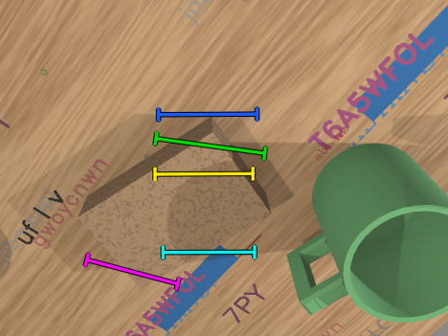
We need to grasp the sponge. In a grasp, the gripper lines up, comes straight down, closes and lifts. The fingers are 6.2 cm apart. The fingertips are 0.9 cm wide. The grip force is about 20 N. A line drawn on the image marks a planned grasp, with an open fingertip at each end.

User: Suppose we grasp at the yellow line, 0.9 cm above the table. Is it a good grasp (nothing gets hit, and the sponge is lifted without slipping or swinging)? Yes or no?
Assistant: No
